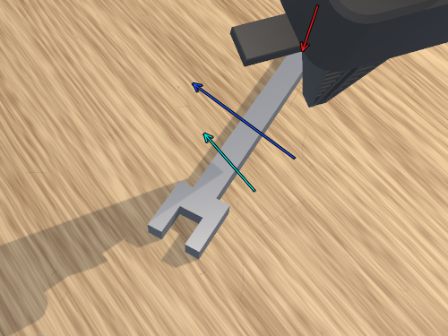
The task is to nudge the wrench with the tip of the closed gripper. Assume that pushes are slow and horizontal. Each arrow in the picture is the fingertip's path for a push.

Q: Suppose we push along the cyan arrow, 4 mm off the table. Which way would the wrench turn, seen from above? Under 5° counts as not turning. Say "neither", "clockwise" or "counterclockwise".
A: clockwise
